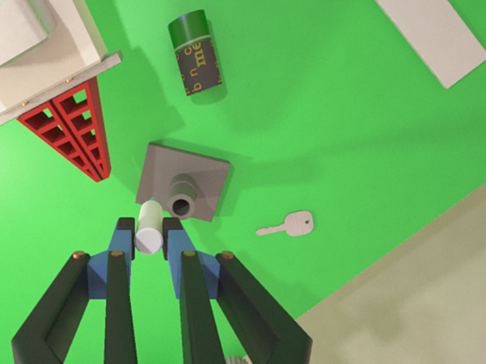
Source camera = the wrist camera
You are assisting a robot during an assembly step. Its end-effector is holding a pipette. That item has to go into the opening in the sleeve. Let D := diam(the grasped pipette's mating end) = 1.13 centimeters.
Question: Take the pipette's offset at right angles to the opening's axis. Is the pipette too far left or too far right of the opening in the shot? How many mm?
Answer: Left, 24.0 mm

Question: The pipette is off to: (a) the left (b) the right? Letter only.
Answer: a

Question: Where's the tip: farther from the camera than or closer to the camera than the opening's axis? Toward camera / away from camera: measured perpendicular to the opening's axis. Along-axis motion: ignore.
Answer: closer

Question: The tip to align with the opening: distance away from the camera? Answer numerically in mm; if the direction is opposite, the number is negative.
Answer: 6.5

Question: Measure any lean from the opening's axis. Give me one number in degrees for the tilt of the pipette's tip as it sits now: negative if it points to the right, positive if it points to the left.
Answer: +4°

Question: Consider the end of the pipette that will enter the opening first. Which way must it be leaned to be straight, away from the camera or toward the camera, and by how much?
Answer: Toward the camera, 5°
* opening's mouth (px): (181, 207)
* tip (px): (152, 198)
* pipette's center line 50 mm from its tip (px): (150, 216)
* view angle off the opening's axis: 19 degrees
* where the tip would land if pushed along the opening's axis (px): (154, 194)
